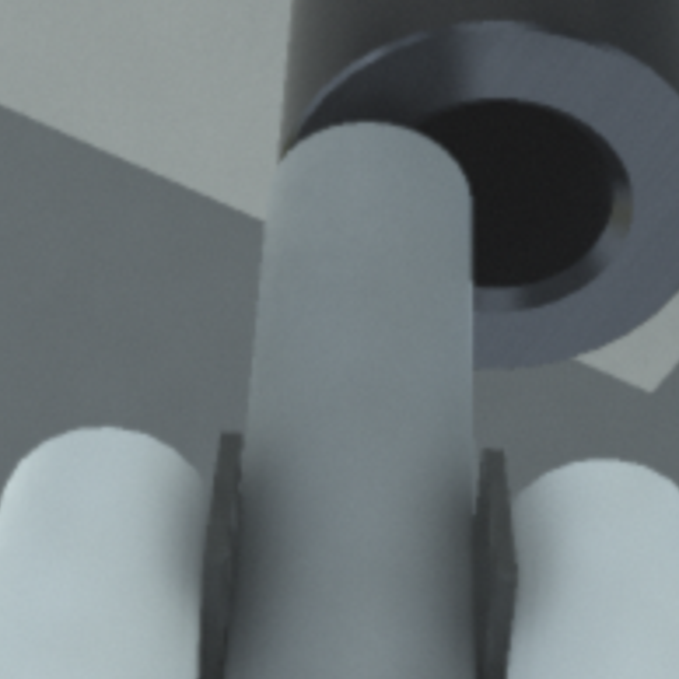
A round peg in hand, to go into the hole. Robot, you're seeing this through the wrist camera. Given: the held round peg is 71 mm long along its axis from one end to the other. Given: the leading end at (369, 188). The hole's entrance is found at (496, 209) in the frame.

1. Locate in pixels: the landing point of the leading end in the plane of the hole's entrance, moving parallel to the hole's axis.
(369, 187)
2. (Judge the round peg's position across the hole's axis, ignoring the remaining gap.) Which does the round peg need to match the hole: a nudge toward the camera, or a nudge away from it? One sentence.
It needs a nudge away from the camera.
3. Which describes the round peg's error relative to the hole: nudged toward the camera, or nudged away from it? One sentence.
It's nudged toward the camera.
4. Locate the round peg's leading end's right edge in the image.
(443, 189)
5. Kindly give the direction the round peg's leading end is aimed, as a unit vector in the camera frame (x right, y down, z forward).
[-0.01, -0.68, 0.73]
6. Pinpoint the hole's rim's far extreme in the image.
(493, 299)
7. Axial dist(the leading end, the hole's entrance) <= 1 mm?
Yes
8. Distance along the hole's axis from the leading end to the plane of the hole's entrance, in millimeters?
0 mm
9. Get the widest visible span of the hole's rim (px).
238
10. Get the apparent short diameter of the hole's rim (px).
186
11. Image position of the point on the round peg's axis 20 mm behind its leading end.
(362, 367)
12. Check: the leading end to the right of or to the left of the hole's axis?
Left
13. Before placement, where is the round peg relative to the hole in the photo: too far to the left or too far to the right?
It's too far to the left.
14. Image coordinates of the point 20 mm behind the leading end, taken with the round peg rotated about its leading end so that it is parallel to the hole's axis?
(362, 367)
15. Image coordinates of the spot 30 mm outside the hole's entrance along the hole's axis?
(503, 491)
